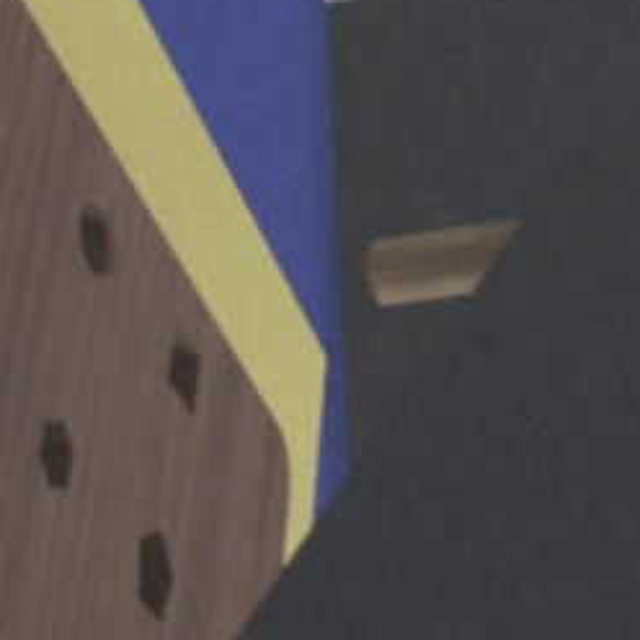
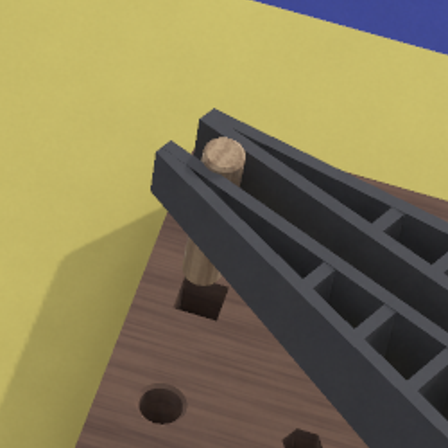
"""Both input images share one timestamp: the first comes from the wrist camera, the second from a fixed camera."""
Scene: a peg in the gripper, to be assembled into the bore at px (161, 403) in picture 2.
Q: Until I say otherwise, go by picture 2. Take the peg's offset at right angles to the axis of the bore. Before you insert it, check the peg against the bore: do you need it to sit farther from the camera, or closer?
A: Closer

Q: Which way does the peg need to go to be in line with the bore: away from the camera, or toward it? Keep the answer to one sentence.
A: It needs to go toward the camera.

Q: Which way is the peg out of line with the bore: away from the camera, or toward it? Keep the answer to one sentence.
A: It is out of line away from the camera.

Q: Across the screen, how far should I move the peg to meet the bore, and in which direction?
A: 2.7 mm to the left

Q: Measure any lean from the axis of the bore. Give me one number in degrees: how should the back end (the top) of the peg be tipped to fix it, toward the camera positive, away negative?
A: -5°

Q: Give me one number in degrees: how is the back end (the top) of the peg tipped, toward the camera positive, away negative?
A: +5°
